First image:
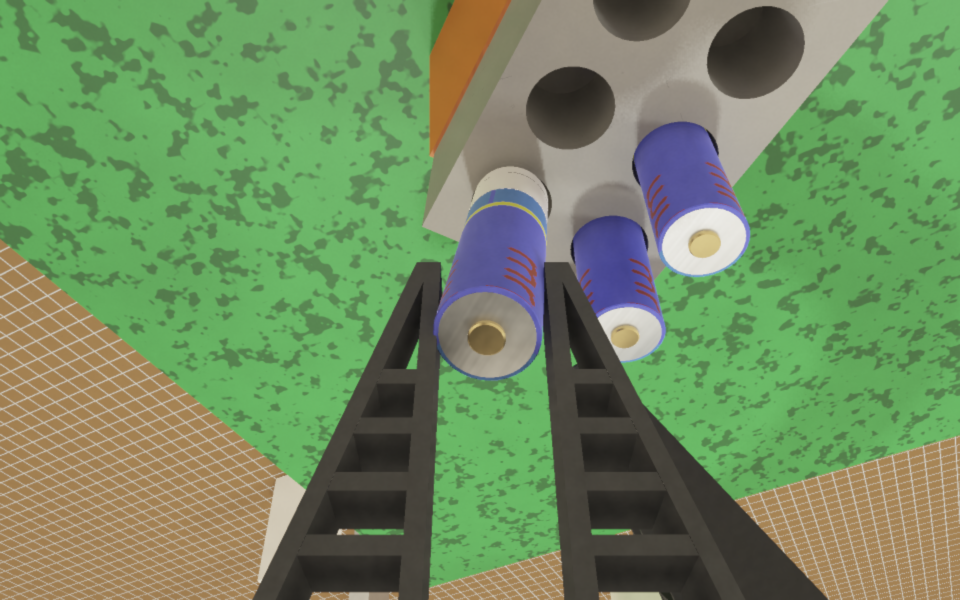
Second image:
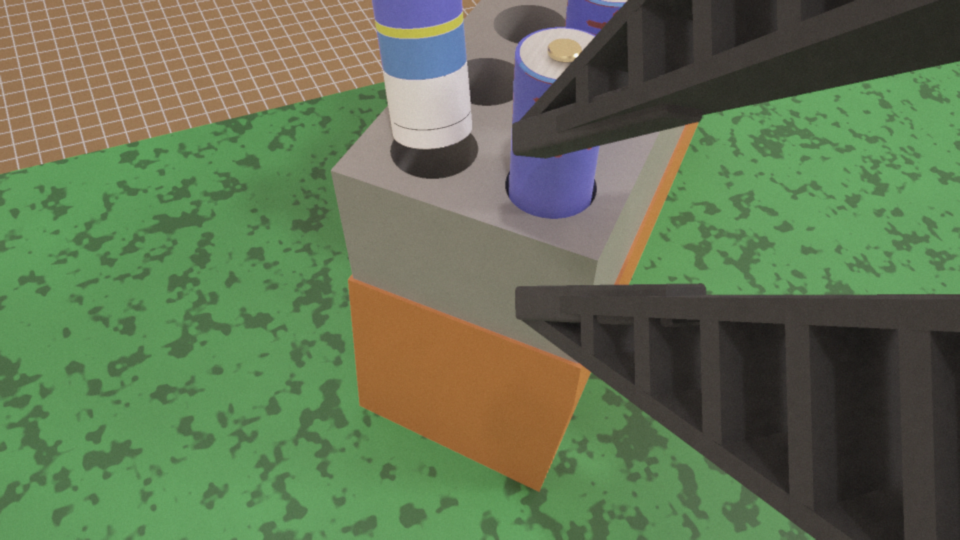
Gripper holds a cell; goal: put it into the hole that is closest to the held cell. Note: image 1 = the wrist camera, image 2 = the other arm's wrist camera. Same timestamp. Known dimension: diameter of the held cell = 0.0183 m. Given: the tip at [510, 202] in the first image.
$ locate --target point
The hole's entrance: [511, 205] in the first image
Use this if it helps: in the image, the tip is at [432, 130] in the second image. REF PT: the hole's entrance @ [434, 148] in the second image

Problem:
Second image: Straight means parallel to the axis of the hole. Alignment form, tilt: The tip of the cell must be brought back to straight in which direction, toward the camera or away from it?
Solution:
The tip must be brought back 12.4° away from the camera.
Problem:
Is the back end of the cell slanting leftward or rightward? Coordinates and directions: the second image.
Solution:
It slants leftward.
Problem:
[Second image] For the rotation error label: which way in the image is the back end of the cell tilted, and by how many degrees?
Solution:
Left, 3.0°
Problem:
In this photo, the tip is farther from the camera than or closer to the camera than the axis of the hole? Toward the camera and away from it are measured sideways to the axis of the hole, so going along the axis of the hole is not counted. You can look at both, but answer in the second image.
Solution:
farther
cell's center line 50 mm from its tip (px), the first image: [494, 294]
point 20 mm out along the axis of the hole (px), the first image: [511, 252]
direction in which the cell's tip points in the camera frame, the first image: [0.10, -0.46, 0.88]
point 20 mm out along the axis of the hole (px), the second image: [429, 75]
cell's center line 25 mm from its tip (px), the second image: [419, 22]
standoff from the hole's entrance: 3.0 mm
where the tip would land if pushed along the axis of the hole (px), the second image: [433, 140]
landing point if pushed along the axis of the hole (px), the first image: [510, 195]
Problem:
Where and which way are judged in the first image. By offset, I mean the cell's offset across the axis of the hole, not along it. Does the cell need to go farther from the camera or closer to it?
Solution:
Farther from the camera, by 2.8 mm.
